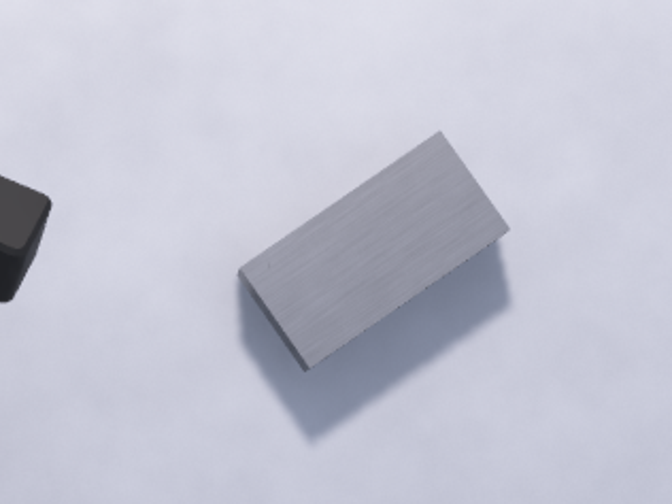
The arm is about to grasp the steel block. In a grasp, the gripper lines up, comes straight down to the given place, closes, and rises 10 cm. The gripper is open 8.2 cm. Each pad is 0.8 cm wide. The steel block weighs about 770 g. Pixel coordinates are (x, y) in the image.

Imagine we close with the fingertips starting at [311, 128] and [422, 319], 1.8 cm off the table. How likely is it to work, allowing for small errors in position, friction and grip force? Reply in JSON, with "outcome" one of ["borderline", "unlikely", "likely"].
{"outcome": "likely"}
